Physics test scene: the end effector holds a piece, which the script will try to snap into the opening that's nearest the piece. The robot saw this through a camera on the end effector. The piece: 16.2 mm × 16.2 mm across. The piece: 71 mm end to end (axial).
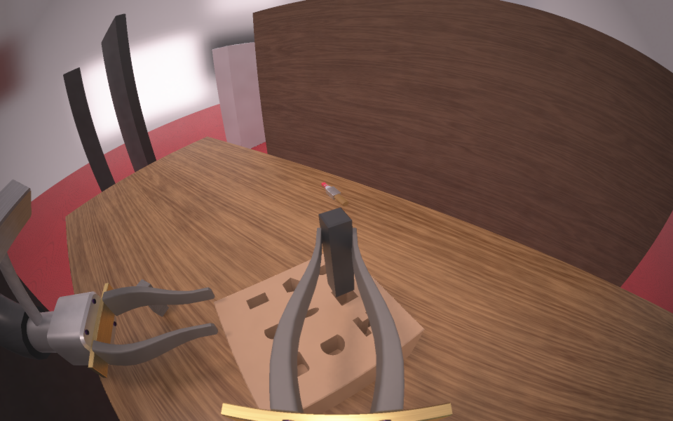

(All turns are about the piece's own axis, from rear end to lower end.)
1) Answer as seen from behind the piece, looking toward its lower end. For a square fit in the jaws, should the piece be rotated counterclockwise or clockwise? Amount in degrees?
clockwise, 25°
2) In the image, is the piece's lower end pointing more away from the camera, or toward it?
away
